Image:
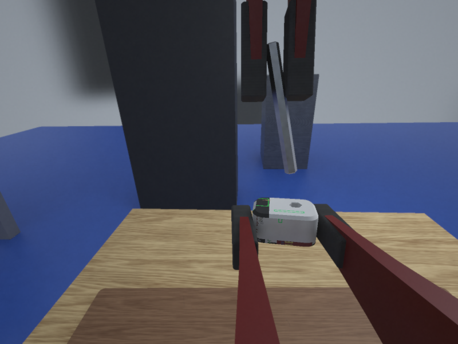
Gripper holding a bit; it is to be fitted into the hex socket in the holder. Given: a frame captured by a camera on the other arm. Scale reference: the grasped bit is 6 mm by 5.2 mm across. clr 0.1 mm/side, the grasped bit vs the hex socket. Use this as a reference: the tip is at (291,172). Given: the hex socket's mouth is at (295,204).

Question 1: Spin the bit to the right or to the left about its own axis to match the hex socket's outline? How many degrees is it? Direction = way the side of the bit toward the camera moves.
Can't tell exactly from this view: somewhere between 36° left and 1° right. I'd look again from closer, or from another side.

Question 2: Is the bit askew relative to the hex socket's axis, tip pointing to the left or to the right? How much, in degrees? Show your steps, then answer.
Tip at (291,172)
50 mm back along its center line: (274,63)
If it were straight, that would be at (298,59)
The difference has a component of 23.8 px to the left
At about 2.41 px/mm, that's 23.8 / 2.41 = 9.9 mm
Its back end leans asin(9.9 / 50) = 11° that way, so its tip points to the right
Answer: 11° right

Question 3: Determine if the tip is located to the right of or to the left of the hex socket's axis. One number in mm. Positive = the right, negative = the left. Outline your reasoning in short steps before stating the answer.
Tip at (291,172), hex socket at (295,204)
Gap along the axis ≈ 19.1 mm
Pushed straight in, it lands at (288,207)
Its miss has a component of 6.2 px to the left
Scale that way ≈ 1.99 px/mm
Offset = 6.2 / 1.99 = 3.1 mm
Answer: -3.1

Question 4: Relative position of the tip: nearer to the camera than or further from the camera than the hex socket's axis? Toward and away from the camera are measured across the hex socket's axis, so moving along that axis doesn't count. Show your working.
Tip at (291,172), hex socket at (295,204)
Gap along the axis ≈ 19.1 mm
Pushed straight in, it lands at (288,207)
Its miss has a component of 3.2 px nearer to the camera
Scale that way ≈ 0.85 px/mm
Offset = 3.2 / 0.85 = 3.8 mm
Answer: Nearer
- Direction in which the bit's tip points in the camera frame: [0.22, 0.94, 0.26]
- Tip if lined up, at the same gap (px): (297,170)
